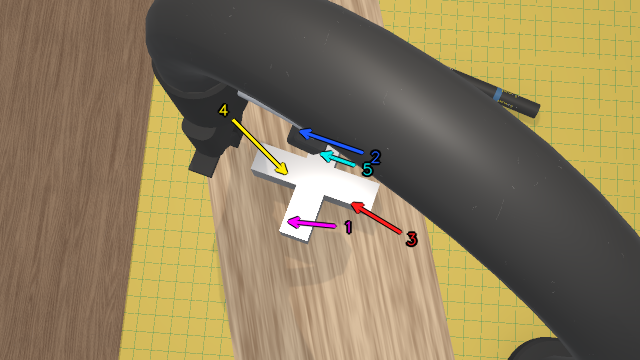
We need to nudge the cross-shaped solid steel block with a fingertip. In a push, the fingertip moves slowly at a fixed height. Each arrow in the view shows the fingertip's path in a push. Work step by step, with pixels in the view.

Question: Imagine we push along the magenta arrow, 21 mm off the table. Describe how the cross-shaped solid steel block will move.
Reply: Center of mass: (315, 179)
Path: (334, 226) to (289, 221)
Looking along the push, its line passes 45 mm left of the center of mass.
Pushing on the left turns it clockwise.
Answer: It slides, and turns clockwise by about 20° (seen from above).
